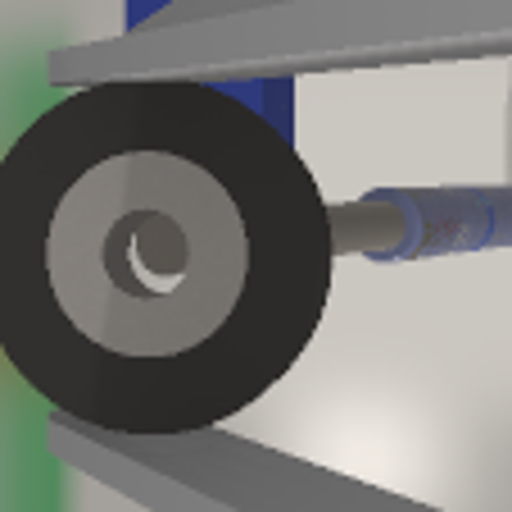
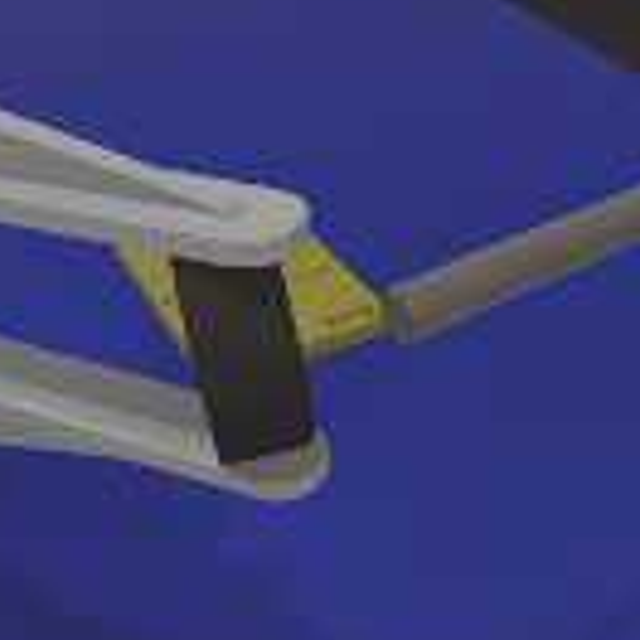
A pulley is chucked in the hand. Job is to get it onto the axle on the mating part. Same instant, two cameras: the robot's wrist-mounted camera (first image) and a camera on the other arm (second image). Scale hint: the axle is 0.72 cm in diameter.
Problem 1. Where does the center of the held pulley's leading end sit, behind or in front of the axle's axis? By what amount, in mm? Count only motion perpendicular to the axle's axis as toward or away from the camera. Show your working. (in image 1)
Image 1: leading end at (169, 253), axle at (163, 242)
Image 2: leading end at (286, 321), axle at (395, 317)
Let g be the gap along the axis, d the offset away from image 1's camera, and s the offset downward in image 1
s ≈ 1.1 mm
In image 1 it looks -0.5 mm out along the axis: 0.52 g + 0.86 d - 0.01 s = -0.5
In image 2 it looks 12.6 mm out along the axis: 0.89 g - 0.39 d - 0.25 s = 12.6
Solving: g = 11.2 mm, d = -7.4 mm
Final answer: in front, 7.4 mm
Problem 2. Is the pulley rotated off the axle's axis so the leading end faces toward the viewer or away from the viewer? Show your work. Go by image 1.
If it were straight, the pulley would be seen about 31° from end-on
It's seen about 10° from end-on
Its rear end leans 31 - 10 = 21° toward the viewer, so its leading end points away from the viewer
Final answer: away
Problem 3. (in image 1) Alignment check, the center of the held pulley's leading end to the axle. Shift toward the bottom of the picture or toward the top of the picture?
up
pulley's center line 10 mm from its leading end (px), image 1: (149, 253)
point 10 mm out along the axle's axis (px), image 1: (112, 247)
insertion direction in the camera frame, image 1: [0.58, 0.02, 0.82]
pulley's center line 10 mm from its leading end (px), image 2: (208, 340)
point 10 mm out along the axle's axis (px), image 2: (327, 346)
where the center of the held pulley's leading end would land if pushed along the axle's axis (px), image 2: (361, 290)
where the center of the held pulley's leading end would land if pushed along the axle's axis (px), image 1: (224, 248)
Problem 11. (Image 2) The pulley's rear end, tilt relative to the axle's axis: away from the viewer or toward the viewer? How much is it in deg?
away, 19 degrees
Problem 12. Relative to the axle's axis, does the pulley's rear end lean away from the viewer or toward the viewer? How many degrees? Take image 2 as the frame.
away, 19 degrees
